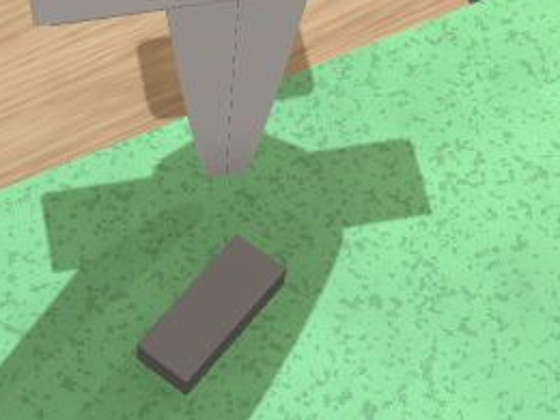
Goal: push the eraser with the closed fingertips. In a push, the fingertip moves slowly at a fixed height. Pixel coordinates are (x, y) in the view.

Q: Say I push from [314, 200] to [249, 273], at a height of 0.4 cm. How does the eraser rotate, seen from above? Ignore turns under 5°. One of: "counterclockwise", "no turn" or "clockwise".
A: no turn
